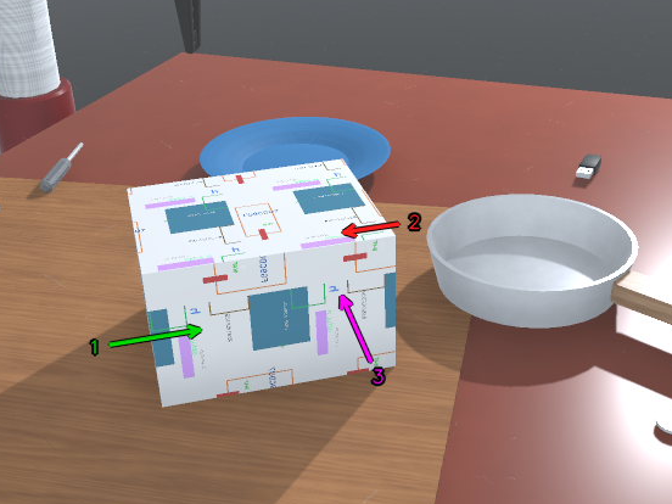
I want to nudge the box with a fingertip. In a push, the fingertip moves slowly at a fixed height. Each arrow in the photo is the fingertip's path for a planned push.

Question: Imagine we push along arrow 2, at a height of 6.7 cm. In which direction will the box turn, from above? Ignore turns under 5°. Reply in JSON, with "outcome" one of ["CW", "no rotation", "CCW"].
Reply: {"outcome": "no rotation"}
